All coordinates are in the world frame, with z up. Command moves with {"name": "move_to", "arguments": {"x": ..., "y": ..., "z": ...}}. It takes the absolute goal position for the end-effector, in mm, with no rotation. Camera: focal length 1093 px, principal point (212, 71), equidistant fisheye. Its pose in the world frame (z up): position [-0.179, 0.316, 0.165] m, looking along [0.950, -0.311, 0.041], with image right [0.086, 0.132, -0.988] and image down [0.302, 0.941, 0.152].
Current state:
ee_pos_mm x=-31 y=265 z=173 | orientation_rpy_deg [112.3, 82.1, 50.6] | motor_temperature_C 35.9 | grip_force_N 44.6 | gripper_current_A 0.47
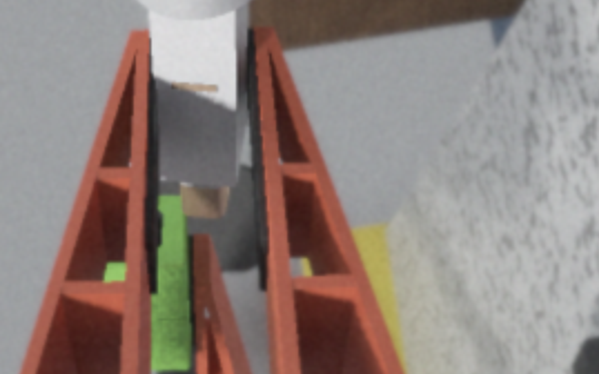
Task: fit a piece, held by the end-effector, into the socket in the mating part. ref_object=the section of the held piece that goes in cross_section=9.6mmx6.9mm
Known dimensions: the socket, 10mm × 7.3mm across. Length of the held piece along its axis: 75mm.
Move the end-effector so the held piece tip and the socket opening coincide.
{"name": "move_to", "arguments": {"x": -27, "y": 268, "z": 185}}

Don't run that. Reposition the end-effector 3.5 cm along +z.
{"name": "move_to", "arguments": {"x": -31, "y": 265, "z": 208}}
